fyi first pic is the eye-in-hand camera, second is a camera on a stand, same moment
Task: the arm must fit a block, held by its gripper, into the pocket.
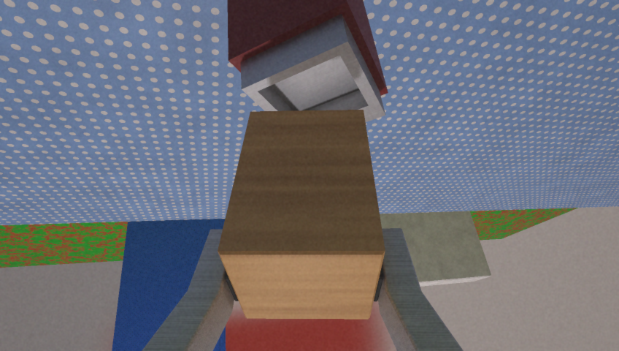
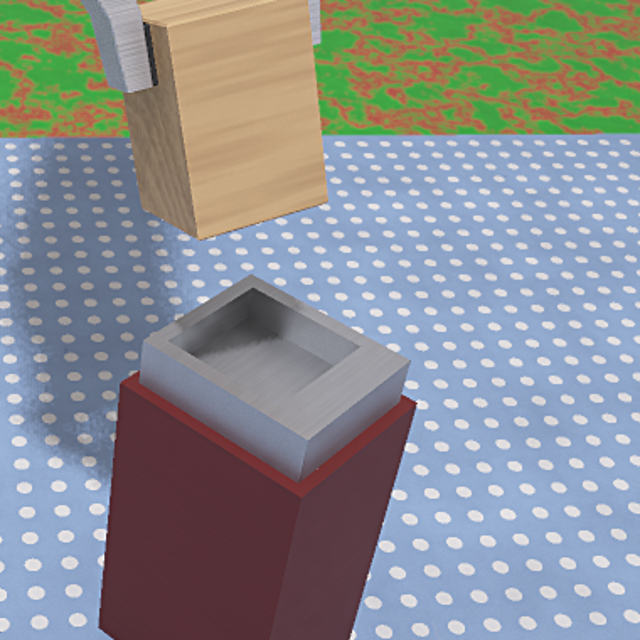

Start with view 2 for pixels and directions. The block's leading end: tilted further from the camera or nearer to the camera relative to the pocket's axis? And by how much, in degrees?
Nearer, 12°
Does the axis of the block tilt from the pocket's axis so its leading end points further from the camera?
No
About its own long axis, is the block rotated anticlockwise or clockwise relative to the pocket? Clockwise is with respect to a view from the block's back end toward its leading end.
Clockwise
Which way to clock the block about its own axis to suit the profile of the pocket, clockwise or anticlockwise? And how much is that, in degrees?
Anticlockwise, 25°
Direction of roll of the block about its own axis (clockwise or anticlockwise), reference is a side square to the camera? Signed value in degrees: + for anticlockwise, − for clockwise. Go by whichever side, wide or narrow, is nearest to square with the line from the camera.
24
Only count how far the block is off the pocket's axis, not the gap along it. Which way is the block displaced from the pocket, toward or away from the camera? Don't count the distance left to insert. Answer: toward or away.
away
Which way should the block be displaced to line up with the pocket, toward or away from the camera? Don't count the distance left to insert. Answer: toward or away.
toward
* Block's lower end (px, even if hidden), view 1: (308, 151)
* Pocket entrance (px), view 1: (316, 98)
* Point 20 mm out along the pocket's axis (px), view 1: (321, 130)
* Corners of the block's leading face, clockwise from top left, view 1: (252, 111), (361, 110), (354, 183), (266, 184)
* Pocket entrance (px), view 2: (264, 343)
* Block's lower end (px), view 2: (232, 206)
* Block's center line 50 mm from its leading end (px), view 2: (210, 46)
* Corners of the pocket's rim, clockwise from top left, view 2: (167, 340), (252, 287), (361, 346), (278, 407)
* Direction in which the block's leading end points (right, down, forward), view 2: [0.17, 0.89, 0.42]
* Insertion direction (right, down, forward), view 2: [-0.06, 0.77, 0.64]
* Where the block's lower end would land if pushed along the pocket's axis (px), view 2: (216, 315)
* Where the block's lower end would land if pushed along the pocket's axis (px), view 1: (298, 76)
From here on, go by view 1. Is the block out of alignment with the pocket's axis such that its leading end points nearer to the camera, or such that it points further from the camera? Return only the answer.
Further
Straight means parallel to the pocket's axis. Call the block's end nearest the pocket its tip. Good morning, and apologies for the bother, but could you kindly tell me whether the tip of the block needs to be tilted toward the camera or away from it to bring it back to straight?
Toward
